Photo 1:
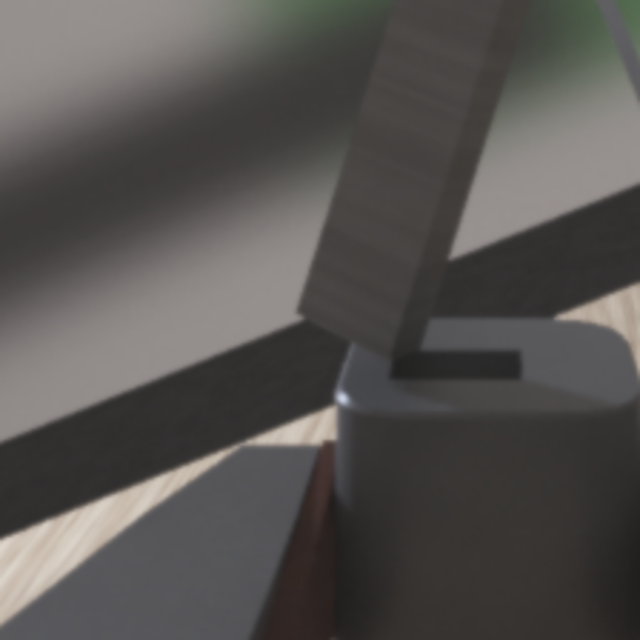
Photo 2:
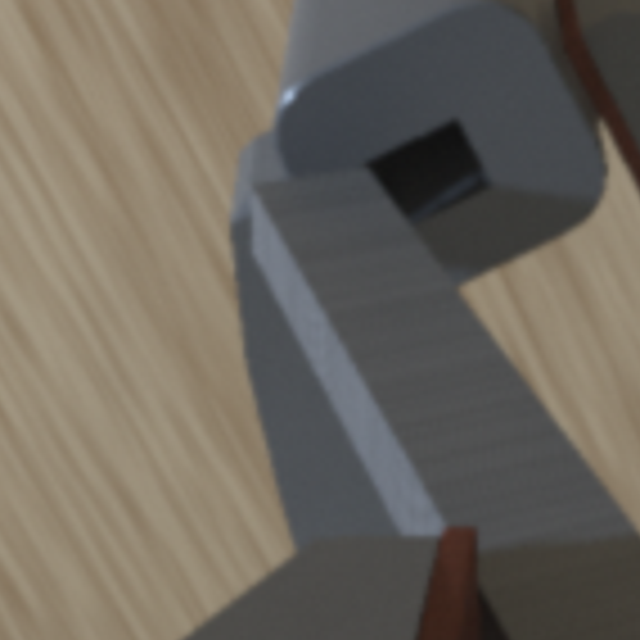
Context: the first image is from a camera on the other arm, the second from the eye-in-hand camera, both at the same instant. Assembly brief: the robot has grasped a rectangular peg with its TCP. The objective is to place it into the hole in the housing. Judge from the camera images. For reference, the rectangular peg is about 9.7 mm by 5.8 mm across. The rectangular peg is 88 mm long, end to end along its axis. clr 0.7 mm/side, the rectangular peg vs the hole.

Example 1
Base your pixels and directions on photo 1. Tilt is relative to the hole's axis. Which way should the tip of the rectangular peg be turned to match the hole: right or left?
Right
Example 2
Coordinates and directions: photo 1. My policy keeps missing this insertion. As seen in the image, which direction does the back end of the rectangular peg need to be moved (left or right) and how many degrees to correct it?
Left, 17.5 degrees
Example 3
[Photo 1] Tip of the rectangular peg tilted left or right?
Left
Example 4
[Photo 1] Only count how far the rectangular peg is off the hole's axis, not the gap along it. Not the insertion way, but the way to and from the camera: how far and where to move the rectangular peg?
3.4 mm closer to the camera
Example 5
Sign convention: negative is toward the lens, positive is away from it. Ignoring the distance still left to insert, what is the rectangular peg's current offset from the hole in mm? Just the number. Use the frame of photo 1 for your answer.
3.4
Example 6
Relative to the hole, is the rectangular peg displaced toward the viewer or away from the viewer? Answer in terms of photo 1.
Away from the viewer
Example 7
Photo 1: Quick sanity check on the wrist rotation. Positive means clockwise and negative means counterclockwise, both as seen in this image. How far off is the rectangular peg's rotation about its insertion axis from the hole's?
25.3°
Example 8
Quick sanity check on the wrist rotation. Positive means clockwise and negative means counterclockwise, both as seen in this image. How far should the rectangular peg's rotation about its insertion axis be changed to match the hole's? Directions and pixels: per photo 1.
-25.3°
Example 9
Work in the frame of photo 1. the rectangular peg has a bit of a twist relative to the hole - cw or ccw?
cw
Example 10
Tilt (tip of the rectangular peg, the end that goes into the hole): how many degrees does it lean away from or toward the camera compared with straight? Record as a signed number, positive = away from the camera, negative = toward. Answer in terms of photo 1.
1.9°
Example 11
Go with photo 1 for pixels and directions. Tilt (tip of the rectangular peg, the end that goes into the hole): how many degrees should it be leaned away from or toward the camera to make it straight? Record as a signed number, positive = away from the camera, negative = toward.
-1.9°
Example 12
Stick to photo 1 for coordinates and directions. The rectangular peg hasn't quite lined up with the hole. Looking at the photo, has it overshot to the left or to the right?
It has overshot to the left.
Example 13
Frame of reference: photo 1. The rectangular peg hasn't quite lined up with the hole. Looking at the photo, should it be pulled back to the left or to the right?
It should be pulled back to the right.
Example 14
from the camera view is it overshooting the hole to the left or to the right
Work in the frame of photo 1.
to the left
